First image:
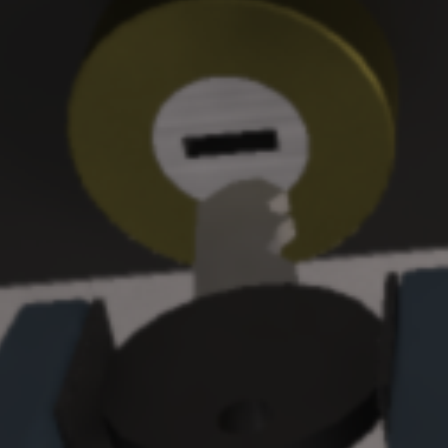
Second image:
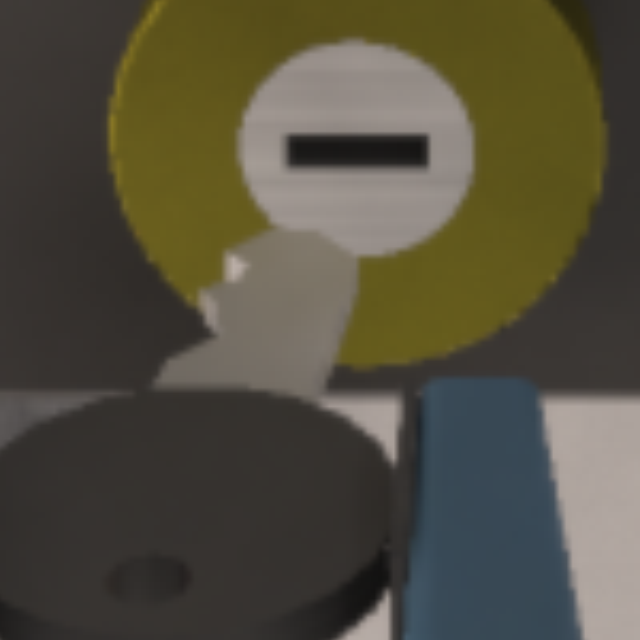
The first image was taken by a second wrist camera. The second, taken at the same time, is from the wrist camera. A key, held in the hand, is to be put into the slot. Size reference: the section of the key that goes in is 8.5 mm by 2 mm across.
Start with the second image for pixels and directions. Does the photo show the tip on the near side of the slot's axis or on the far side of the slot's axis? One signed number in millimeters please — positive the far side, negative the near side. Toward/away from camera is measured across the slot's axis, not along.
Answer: 2
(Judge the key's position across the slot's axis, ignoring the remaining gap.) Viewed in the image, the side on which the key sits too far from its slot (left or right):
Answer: Left
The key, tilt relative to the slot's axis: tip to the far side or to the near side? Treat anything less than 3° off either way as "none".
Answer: Near side
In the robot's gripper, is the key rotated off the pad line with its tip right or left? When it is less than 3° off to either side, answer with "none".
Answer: Right
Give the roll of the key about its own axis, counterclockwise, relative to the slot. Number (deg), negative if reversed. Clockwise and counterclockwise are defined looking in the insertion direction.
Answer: 0.0
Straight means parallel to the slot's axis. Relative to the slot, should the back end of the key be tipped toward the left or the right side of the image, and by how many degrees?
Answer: Toward the right side, 5.9 degrees
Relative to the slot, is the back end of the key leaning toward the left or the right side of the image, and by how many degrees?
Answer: Toward the left side, 5.9 degrees
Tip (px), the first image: x=248, y=189
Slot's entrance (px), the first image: x=230, y=143
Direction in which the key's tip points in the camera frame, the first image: [-0.12, -0.48, 0.87]
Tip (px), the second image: x=296, y=243
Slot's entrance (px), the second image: x=357, y=151
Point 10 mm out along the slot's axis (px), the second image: x=346, y=220
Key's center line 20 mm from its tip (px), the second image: x=222, y=429
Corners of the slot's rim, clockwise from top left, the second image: x=283, y=133, x=429, y=133, x=429, y=169, x=285, y=169
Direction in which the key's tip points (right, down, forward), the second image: [0.11, -0.46, 0.88]
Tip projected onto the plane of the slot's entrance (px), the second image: x=309, y=171
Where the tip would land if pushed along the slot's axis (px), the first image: x=259, y=128
